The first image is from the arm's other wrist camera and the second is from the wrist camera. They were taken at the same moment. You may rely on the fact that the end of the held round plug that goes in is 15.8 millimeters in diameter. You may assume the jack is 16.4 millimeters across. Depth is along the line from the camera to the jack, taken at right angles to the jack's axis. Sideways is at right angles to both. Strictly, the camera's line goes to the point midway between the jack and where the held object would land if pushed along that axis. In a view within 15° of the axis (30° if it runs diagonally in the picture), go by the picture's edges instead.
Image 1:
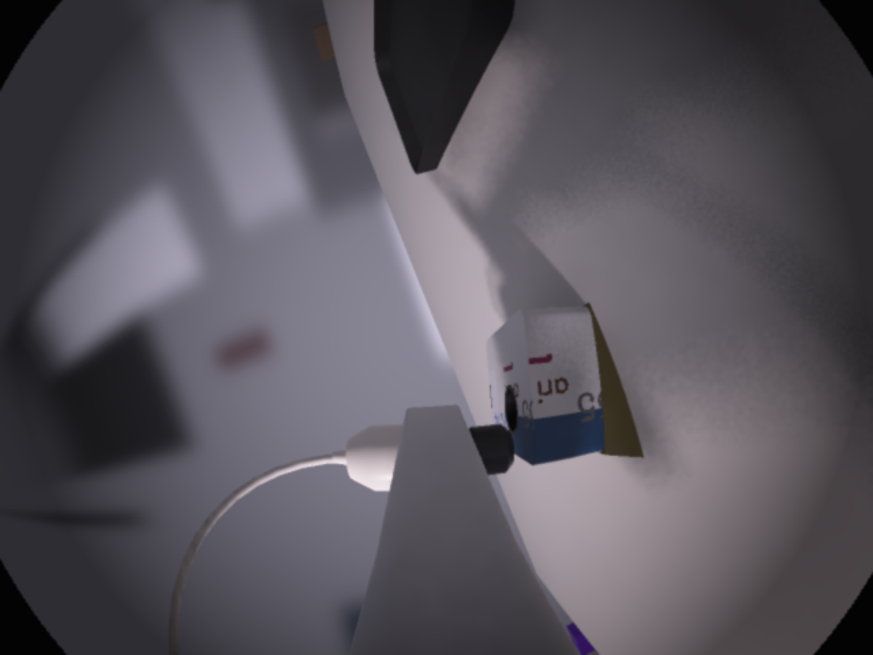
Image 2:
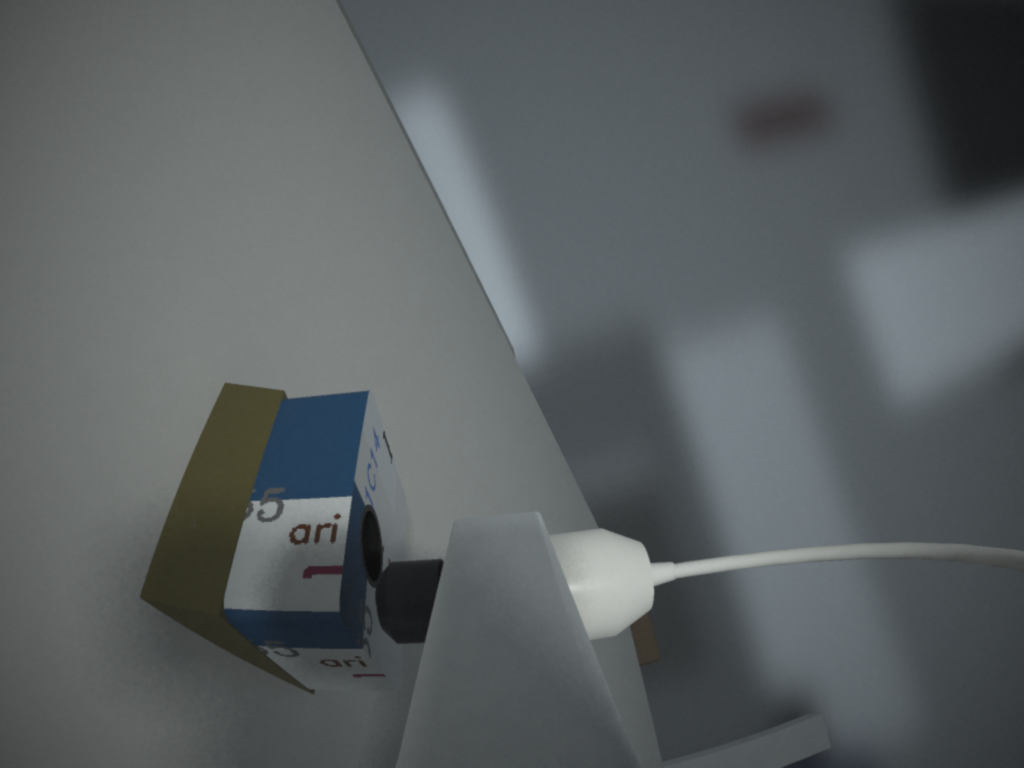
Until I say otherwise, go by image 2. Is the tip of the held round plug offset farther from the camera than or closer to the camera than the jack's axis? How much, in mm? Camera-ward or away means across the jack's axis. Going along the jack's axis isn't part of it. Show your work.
Image 2: tip at (383, 603), jack at (372, 546)
Image 1: tip at (509, 447), jack at (510, 410)
Let g be the gap along the axis, d the offset away from image 2's camera, and s the offset downward in image 2
s ≈ 12.0 mm
In image 2 it looks 1.2 mm out along the axis: 0.97 g + 0.26 d - 0.01 s = 1.2
In image 1 it looks 11.7 mm across the axis (down is positive): -0.9 d - 0.43 s = 11.7
Solving: g = 6.4 mm, d = -18.7 mm
Answer: 18.7 mm closer

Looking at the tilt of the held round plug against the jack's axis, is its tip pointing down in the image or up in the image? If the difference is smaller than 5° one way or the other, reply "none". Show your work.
Tip at (383, 603)
30 mm back along its center line: (544, 590)
If it were straight, that would be at (544, 590)
The difference has a component of 0.0 px up in the image
At about 5.28 px/mm, that's 0.0 / 5.28 = 0.0 mm
Its rear end leans asin(0.0 / 30) = 0° that way
Answer: none

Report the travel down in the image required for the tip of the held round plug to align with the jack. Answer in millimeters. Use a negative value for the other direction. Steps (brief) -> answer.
Tip at (383, 603), jack at (372, 546)
Gap along the axis ≈ 6.4 mm
Pushed straight in, it lands at (351, 604)
Its miss has a component of 56.9 px down in the image
Scale that way ≈ 4.72 px/mm
Offset = 56.9 / 4.72 = 12.1 mm
Answer: -12.1

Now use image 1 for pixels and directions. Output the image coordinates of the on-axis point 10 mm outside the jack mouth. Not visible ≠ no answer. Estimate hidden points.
(484, 413)

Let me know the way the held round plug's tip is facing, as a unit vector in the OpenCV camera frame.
[1.00, -0.06, 0.05]

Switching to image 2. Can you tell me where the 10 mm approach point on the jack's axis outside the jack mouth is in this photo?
(414, 543)

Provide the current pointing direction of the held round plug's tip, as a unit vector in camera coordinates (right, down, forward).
[-0.99, 0.10, -0.04]

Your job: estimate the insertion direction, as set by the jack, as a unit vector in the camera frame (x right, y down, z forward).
[-0.99, 0.10, -0.04]

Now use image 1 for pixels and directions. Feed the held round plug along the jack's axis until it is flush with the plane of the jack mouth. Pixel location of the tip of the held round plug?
(529, 444)
